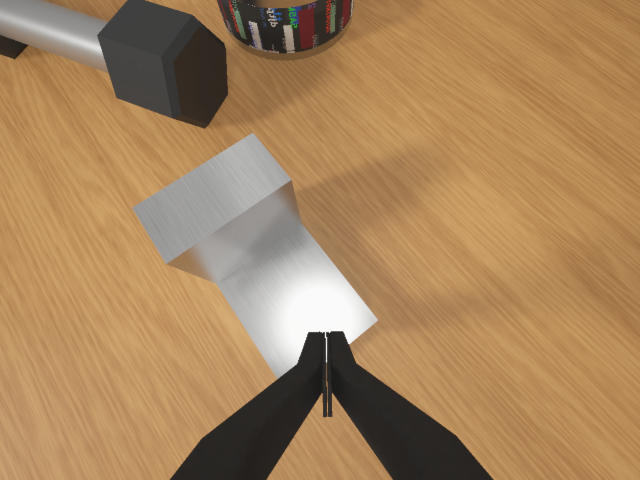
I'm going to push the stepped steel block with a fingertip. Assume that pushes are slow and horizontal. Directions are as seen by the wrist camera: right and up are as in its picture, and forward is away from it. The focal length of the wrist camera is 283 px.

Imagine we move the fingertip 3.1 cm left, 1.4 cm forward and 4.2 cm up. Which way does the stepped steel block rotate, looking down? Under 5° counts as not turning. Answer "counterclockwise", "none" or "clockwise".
none
